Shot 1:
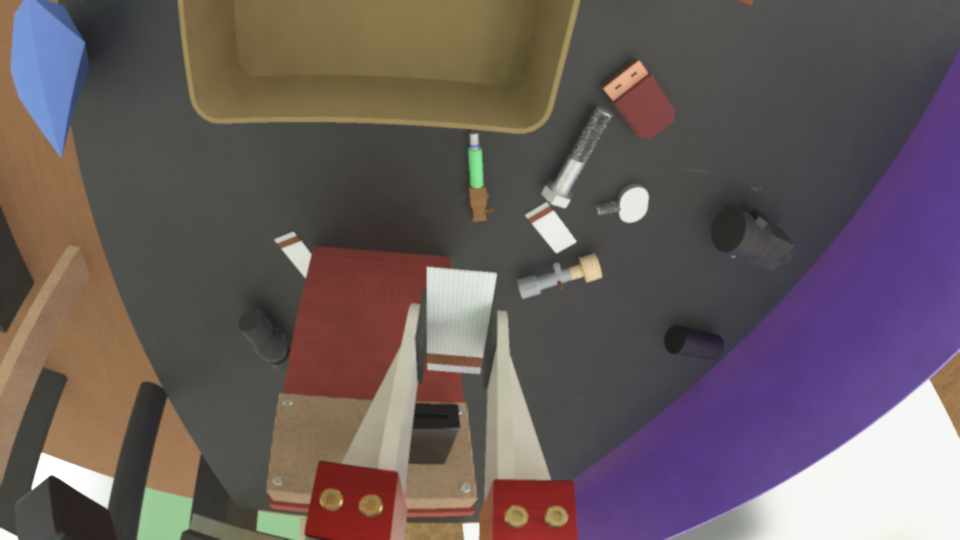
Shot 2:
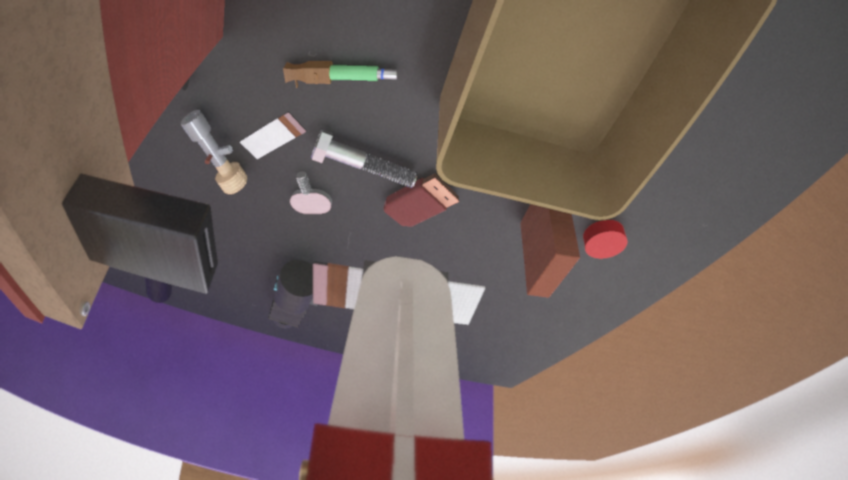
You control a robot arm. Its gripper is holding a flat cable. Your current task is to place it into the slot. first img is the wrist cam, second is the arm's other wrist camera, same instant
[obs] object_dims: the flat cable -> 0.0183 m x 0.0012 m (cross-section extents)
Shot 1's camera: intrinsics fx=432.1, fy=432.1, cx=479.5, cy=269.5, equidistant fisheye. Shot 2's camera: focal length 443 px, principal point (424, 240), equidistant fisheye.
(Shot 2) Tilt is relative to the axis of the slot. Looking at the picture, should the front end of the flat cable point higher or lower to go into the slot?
higher
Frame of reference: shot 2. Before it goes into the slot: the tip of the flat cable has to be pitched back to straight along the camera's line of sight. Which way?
Toward the lens
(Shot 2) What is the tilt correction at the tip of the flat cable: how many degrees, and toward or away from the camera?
6° toward the camera
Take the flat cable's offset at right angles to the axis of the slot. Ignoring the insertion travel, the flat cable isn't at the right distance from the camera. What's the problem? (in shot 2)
It's too far from the camera.
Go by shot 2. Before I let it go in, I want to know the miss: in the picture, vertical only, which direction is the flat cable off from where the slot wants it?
Down
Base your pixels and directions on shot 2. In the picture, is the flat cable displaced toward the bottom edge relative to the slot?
Yes
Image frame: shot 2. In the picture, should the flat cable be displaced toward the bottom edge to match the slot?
No
